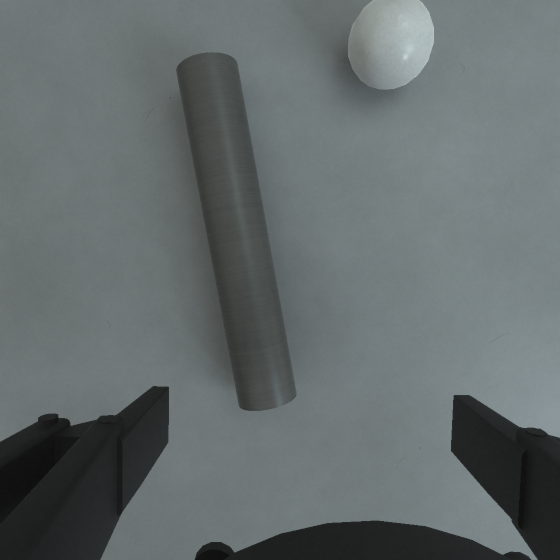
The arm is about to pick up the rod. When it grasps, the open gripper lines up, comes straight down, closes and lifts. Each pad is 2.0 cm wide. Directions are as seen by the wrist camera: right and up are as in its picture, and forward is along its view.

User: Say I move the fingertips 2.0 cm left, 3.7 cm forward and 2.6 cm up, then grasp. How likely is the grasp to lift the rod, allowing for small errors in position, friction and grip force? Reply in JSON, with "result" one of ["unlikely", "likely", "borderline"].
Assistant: {"result": "likely"}
